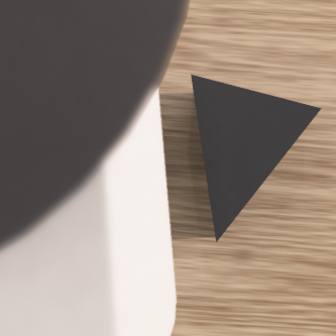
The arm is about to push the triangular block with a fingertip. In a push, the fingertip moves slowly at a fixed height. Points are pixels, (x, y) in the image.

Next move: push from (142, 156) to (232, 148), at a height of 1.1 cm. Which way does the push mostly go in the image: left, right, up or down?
right

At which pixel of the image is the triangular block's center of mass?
(240, 145)

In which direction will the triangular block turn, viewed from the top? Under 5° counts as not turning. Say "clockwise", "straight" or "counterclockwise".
straight
